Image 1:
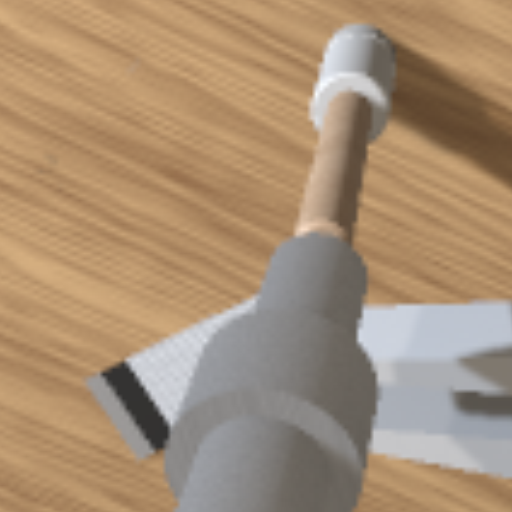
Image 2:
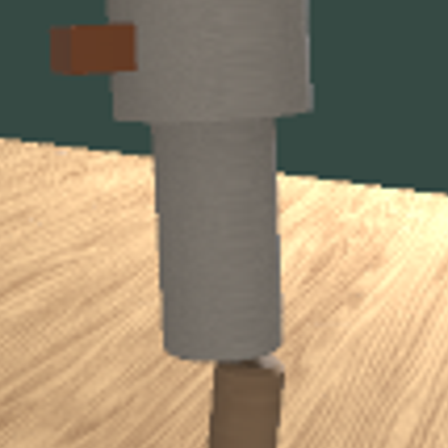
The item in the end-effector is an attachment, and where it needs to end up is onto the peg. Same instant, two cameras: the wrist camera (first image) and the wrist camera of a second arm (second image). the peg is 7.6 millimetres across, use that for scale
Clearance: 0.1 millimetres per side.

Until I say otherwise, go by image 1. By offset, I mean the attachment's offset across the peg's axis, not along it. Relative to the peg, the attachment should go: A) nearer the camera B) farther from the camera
A
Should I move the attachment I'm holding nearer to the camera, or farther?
I should move it nearer.
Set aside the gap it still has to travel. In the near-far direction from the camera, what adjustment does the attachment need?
Move it nearer the camera.
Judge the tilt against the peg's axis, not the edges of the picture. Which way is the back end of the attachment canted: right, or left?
It's canted left.
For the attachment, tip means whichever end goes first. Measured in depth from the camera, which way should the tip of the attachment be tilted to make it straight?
Away from the camera
